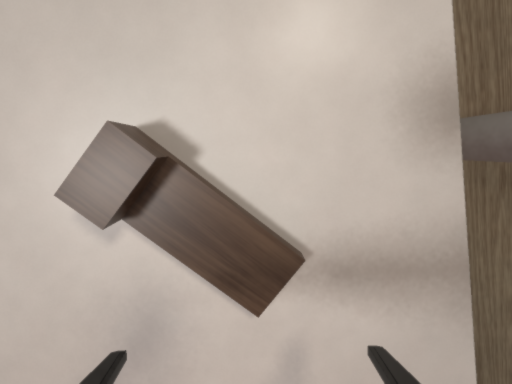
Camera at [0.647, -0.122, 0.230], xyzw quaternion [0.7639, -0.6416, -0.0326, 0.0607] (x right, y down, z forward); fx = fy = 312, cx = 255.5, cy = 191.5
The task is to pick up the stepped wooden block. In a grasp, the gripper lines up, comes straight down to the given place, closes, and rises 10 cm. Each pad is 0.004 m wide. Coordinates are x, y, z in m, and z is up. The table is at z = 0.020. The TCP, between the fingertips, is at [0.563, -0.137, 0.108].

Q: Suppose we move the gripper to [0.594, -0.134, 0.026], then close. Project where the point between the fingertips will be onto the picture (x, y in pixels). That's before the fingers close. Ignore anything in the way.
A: [250, 231]

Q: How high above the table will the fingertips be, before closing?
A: 0.006 m

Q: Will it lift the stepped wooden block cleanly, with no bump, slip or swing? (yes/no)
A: no
